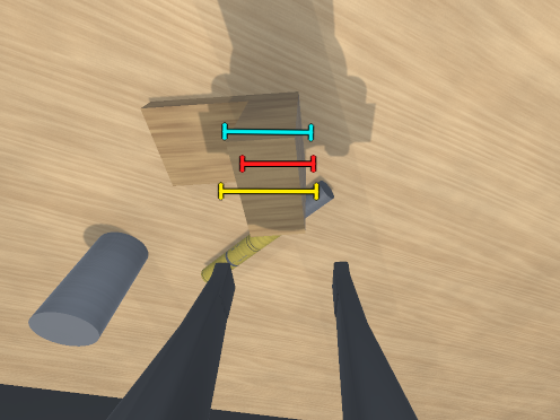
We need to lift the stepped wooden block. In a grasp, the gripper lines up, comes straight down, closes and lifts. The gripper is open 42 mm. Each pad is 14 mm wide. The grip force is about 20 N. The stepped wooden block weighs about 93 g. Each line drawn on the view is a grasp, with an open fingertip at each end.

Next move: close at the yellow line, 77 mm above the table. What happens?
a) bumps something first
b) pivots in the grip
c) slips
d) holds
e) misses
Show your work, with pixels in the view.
Open fingertips: (220, 191) and (316, 191)
Way in: clear.
Between the pads: nothing. They close 6 mm short of it.
Answer: e
